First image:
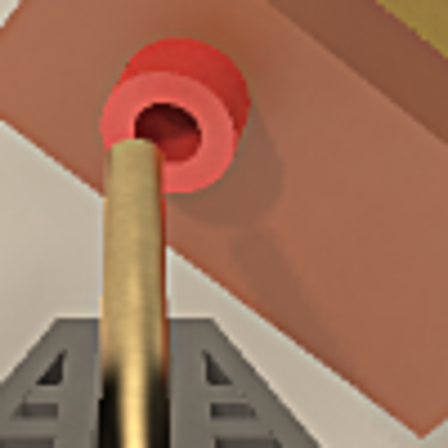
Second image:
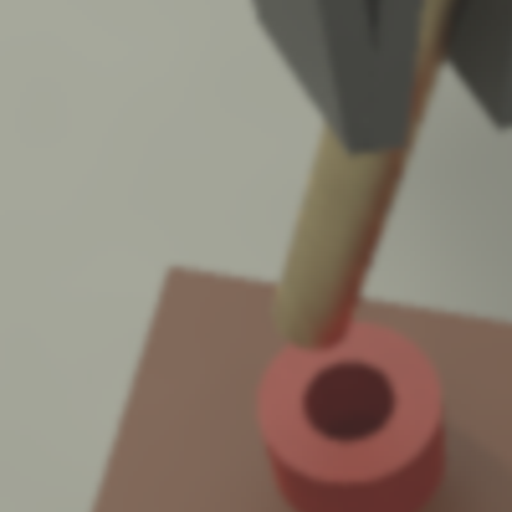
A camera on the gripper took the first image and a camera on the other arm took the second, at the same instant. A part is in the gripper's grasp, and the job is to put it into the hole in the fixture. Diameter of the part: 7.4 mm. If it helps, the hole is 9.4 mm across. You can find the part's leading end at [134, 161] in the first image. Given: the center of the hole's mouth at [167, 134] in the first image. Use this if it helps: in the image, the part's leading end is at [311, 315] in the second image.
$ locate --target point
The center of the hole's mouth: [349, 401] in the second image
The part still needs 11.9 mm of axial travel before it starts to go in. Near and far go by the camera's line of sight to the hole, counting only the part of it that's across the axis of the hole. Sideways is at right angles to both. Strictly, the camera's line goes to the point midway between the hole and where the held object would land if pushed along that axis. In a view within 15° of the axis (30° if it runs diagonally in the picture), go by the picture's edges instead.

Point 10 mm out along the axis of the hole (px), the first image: [149, 171]
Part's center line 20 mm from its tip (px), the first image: [134, 272]
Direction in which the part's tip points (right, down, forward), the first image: [0.00, -0.68, 0.74]
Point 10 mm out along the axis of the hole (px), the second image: [338, 342]
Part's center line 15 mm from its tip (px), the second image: [341, 221]
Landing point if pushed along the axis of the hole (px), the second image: [326, 387]
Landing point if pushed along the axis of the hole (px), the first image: [156, 116]
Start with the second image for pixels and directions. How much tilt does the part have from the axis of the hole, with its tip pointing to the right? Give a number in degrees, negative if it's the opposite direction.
-15.9
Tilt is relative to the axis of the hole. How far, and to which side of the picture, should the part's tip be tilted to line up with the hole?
15.9° to the right
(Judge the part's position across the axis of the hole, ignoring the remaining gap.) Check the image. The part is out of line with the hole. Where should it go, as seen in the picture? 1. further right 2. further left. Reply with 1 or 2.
1
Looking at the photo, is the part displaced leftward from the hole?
Yes
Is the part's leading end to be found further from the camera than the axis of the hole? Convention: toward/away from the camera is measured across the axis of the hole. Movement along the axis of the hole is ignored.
Yes
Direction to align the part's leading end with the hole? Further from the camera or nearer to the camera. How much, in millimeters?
2.0 mm nearer
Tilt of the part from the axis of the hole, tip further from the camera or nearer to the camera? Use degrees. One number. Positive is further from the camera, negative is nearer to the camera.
6.3
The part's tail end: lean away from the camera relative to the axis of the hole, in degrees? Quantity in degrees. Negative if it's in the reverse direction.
-6.3
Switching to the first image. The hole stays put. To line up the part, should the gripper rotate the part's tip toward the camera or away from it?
Rotate the tip 3.6° away from the camera.
